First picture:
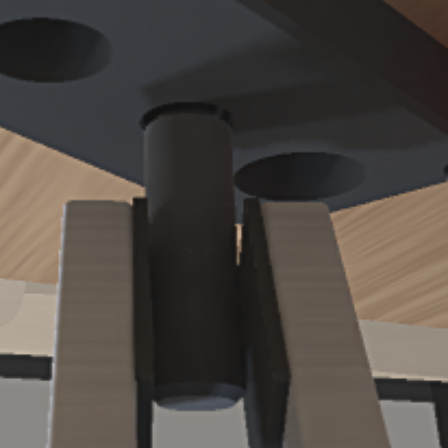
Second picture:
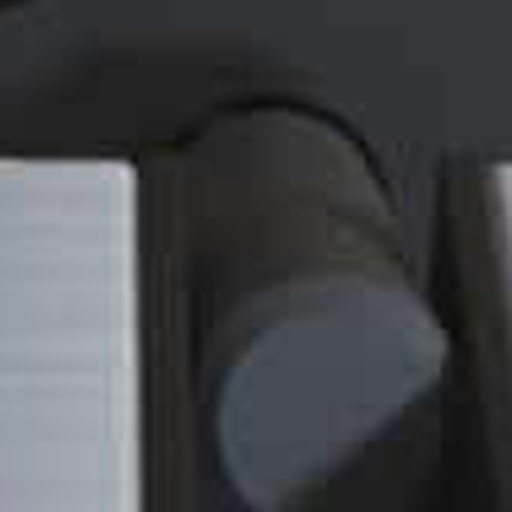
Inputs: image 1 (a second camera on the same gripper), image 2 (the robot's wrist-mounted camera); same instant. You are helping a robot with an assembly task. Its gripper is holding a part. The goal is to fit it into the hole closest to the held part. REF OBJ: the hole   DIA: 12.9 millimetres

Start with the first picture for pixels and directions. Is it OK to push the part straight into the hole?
Yes. It's lined up and straight, so push it straight in.

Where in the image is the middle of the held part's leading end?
(187, 123)

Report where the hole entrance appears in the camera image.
(187, 122)

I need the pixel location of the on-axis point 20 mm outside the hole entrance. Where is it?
(192, 258)

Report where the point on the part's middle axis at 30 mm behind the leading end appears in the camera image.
(194, 336)

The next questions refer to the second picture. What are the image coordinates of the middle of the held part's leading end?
(269, 213)

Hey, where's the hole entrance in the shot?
(270, 212)

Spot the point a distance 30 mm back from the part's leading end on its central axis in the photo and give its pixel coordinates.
(314, 369)

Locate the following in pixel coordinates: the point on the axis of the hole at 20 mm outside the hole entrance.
(296, 307)

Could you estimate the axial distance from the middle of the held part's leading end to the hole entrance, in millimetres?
0 mm

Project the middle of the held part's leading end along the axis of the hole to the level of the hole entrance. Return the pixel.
(269, 212)

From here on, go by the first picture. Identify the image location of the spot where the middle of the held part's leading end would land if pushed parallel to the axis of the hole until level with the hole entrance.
(187, 122)

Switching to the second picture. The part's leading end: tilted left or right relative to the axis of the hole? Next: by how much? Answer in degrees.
0°
